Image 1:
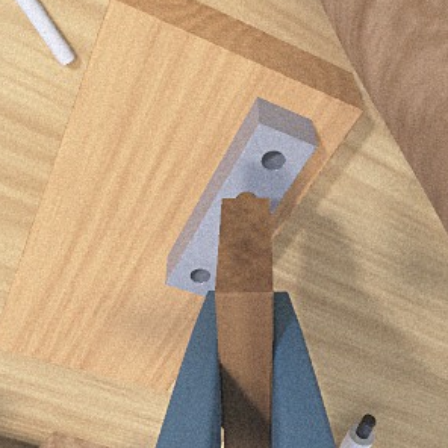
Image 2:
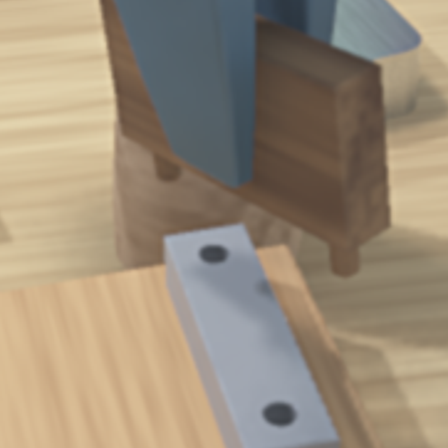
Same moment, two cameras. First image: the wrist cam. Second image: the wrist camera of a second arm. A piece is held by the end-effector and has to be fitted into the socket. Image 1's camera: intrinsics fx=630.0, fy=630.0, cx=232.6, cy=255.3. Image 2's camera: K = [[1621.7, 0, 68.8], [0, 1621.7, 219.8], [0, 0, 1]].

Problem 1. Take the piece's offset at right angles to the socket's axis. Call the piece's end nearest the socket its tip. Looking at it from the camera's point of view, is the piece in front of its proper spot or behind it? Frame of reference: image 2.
behind

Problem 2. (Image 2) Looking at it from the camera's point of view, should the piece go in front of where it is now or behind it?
front

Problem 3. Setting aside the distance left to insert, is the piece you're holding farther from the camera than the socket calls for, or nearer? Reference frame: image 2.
Farther

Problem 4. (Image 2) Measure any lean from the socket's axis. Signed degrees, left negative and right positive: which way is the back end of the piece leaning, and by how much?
-6°

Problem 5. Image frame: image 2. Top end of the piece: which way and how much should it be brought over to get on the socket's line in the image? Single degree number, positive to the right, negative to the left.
6°

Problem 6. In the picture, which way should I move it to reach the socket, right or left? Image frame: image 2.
left

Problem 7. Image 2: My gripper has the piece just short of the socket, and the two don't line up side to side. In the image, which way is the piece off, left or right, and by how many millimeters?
Right, 1.1 mm

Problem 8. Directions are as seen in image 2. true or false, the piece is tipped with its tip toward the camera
true

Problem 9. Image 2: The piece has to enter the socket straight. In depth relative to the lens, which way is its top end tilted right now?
Away from the lens

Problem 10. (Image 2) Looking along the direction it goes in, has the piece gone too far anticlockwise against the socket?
Yes

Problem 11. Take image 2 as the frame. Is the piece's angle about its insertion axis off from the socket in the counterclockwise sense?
Yes.

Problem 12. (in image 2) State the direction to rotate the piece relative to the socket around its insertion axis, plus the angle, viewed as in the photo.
clockwise, 27°
